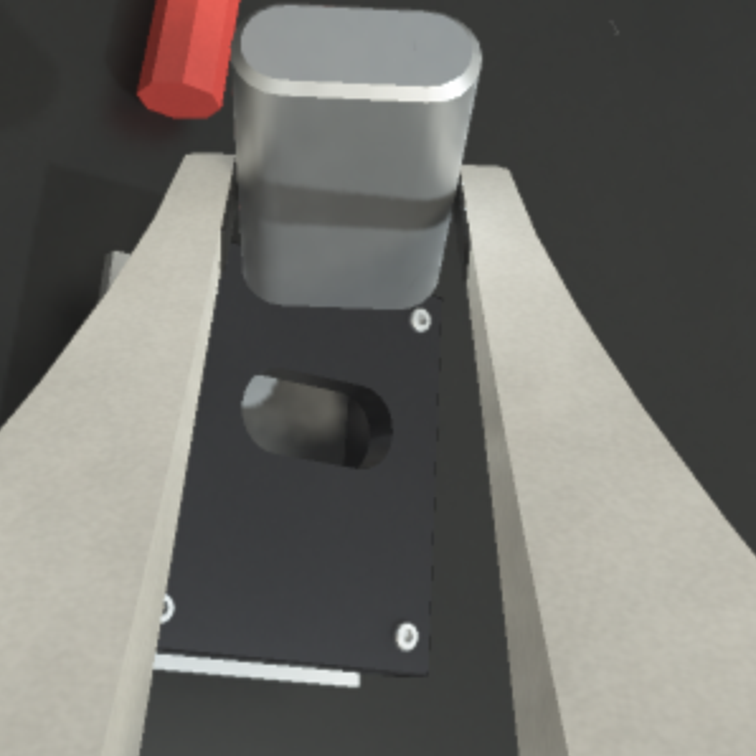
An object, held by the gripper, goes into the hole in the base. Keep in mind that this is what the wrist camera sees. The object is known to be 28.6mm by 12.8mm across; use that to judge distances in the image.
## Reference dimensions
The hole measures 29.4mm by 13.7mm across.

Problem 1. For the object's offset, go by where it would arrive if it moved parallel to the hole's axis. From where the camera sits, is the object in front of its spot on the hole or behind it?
in front
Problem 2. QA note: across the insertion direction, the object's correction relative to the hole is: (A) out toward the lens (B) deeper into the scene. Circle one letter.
B
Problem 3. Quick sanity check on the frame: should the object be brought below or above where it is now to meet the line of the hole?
Below
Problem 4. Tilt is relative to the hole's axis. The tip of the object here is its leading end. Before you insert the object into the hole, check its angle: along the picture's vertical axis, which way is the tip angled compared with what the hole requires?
Down
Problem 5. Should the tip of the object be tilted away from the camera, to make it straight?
No
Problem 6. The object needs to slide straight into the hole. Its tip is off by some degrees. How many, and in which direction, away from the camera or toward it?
25 degrees, away from the camera.
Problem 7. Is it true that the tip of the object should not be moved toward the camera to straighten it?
No
